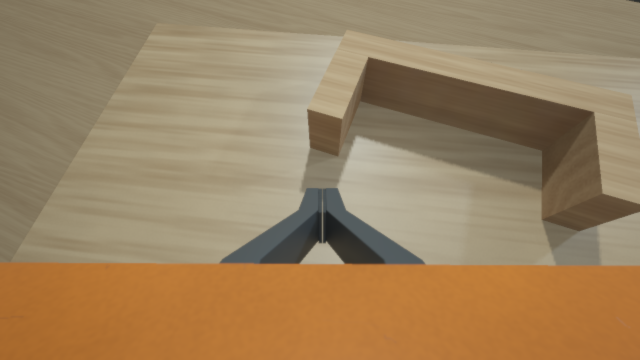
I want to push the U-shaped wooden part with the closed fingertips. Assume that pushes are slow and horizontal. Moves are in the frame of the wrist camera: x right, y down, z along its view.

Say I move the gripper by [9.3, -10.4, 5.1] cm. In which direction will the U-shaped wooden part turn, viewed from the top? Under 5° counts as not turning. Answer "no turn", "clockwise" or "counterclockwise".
clockwise

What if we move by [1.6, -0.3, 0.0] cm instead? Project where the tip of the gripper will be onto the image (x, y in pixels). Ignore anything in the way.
[361, 194]

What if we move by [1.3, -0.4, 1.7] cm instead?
[350, 191]
